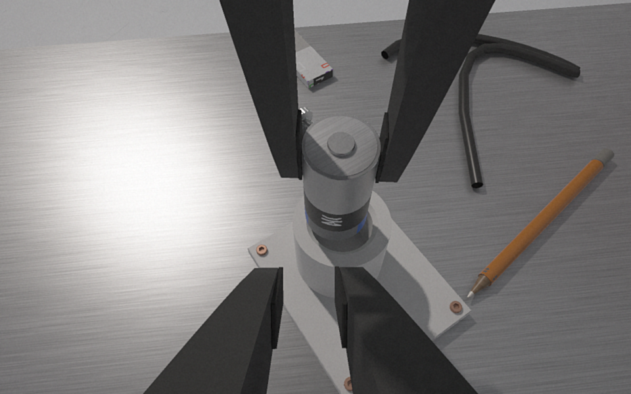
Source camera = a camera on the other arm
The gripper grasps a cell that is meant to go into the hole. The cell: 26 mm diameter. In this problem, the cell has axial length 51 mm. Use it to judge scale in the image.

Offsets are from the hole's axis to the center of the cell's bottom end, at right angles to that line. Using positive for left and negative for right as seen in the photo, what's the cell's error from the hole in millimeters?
+3.0 mm
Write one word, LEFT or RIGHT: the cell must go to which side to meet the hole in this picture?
RIGHT
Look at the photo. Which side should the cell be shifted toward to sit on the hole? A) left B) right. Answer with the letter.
B
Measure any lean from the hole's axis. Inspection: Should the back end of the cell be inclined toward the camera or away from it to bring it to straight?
The back end should be inclined 4° away from the camera.
